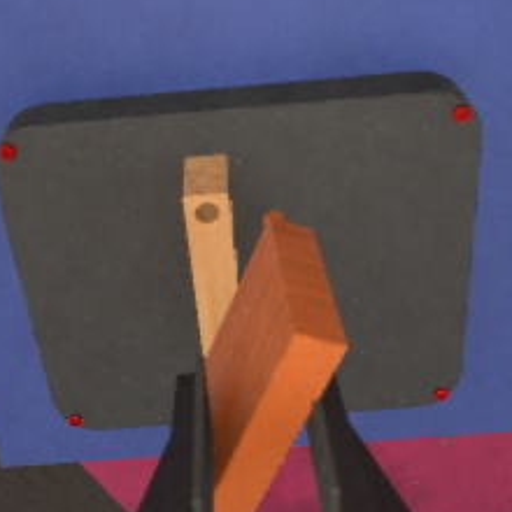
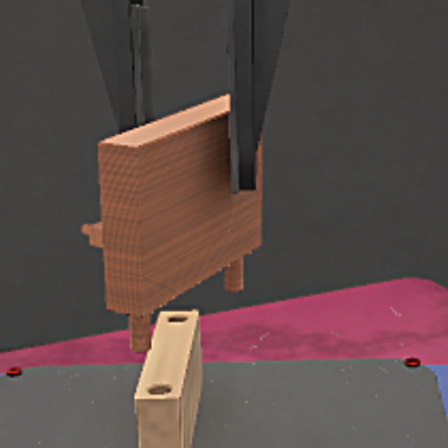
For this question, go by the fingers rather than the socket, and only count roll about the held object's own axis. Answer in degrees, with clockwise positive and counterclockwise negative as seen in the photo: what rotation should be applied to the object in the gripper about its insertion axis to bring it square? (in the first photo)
-25°

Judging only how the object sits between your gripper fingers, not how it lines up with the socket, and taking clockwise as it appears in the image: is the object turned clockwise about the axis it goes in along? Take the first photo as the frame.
Yes

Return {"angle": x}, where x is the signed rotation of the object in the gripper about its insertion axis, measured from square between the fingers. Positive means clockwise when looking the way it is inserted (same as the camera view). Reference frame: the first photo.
{"angle": 25}

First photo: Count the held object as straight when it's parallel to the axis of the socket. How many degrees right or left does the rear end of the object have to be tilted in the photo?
3° left.

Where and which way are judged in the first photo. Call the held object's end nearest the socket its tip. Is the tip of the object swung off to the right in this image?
No.

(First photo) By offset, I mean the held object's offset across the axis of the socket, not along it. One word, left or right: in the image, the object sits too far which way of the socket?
right

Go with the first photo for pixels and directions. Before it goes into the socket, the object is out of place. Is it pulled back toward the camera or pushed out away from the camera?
Pulled back

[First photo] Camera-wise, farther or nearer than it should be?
Nearer

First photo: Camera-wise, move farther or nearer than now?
Farther

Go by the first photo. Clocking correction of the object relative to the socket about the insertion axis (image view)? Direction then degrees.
CCW 25 deg
